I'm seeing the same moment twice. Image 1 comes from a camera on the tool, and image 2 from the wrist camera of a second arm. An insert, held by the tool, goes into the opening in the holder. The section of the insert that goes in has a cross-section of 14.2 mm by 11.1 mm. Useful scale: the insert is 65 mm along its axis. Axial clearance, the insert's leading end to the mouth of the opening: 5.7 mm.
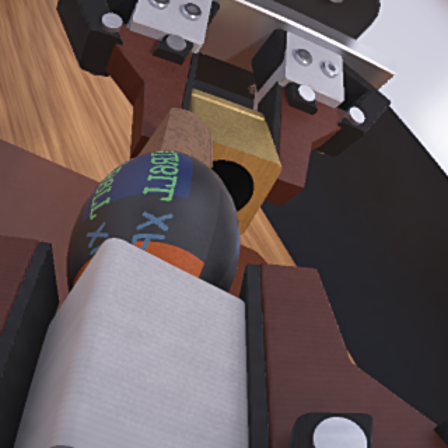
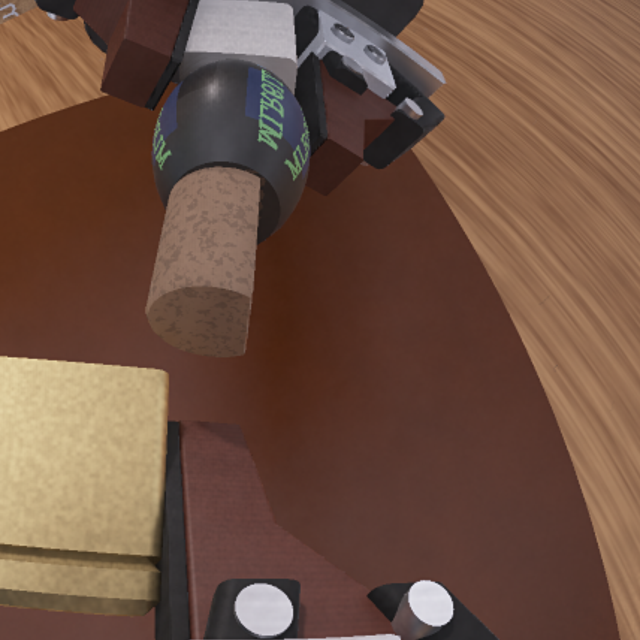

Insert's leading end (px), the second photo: (210, 325)

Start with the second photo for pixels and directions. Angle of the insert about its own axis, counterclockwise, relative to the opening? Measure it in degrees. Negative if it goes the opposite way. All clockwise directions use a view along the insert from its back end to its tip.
-11
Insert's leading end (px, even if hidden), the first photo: (173, 141)
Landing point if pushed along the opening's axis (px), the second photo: (210, 372)
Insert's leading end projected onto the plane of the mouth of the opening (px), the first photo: (173, 126)
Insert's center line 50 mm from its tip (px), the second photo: (239, 80)

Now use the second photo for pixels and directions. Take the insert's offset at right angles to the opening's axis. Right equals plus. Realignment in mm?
-14.6 mm

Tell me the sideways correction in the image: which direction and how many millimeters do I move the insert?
Left, 14.6 mm
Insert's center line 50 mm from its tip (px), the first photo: (132, 376)
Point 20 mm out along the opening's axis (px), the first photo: (229, 255)
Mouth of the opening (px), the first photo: (219, 189)

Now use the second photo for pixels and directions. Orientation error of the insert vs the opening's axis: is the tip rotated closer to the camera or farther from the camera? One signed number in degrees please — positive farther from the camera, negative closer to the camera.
-1

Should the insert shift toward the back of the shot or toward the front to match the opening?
Toward the back

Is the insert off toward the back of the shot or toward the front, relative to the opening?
Toward the front

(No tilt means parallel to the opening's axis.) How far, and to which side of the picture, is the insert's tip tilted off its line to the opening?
6° to the left

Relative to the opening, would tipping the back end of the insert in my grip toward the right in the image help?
No
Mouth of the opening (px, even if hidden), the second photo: (74, 401)
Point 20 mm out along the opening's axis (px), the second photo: (91, 265)

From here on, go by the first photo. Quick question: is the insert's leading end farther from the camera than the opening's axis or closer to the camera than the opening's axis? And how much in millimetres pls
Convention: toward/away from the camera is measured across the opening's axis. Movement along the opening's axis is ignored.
Closer, 15.7 mm

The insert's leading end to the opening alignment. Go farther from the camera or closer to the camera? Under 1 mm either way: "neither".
Farther

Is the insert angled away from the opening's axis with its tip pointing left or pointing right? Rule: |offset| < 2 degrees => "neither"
Right

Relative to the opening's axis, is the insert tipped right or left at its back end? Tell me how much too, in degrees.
Left, 6 degrees
